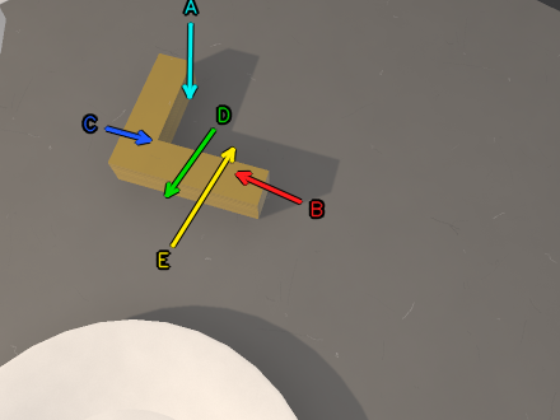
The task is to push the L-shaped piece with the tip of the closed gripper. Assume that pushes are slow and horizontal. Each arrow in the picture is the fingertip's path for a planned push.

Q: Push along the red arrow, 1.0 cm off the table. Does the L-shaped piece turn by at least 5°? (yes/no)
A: no
